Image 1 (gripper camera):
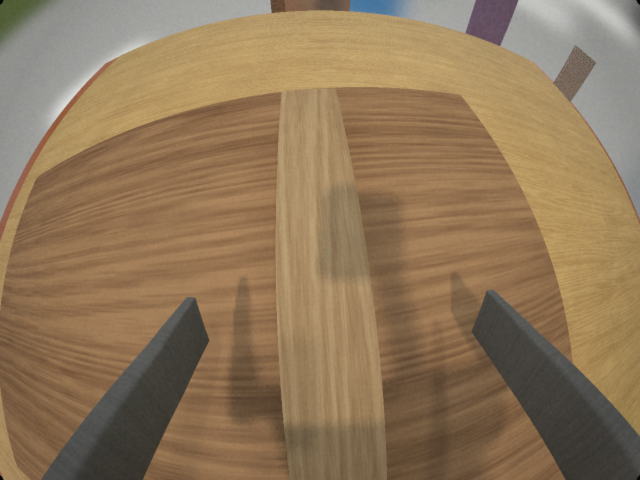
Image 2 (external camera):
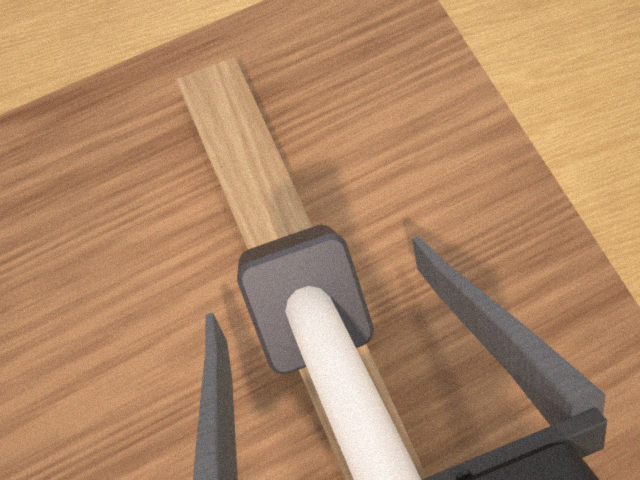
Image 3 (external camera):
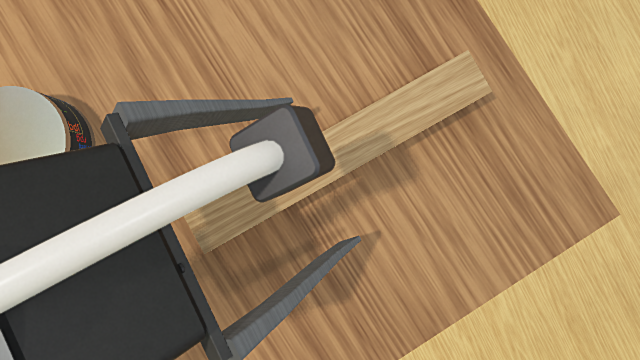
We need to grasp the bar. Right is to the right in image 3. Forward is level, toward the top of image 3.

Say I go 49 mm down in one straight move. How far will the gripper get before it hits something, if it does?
About 28 mm
